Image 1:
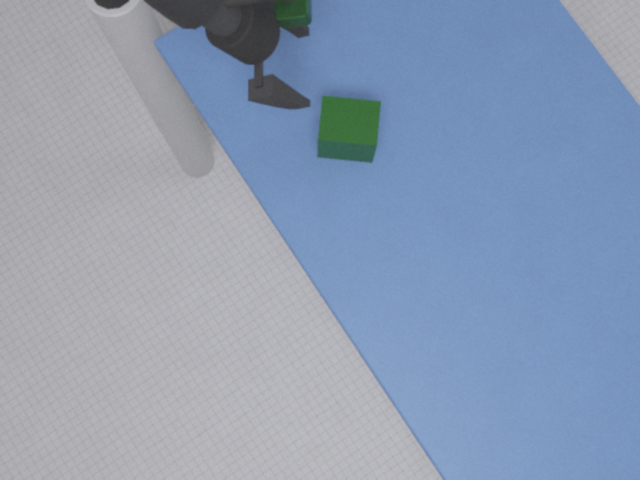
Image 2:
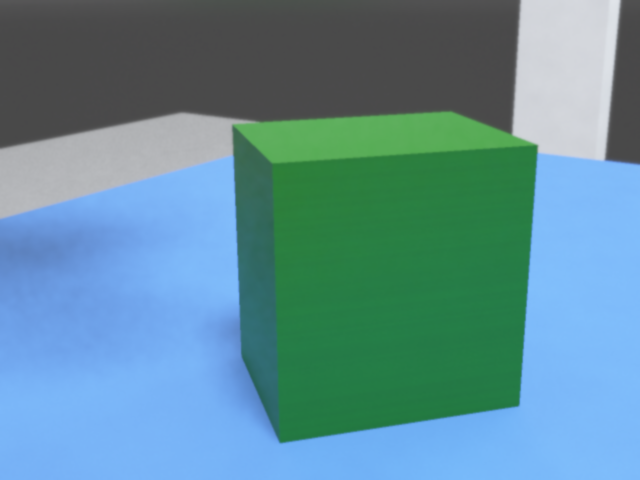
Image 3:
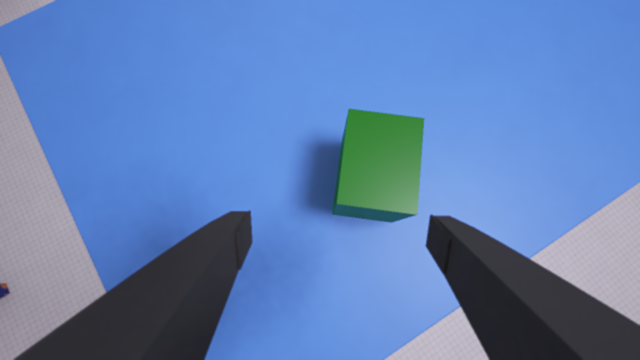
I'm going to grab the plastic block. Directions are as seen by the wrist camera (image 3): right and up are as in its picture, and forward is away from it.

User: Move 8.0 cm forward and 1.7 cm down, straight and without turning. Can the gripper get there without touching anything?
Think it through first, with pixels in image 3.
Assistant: Path of the gripper's tip: [339, 228] to [332, 234]
Height above the table: 17.6 cm to 9.4 cm
Nothing is in the way.
Answer: Yes
